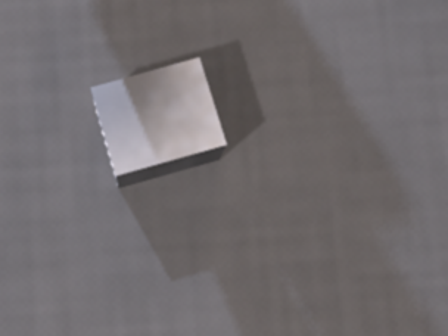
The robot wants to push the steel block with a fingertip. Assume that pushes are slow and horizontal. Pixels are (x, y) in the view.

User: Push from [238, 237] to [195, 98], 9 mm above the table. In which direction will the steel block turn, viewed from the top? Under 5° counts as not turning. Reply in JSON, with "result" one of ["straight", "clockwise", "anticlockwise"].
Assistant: {"result": "anticlockwise"}
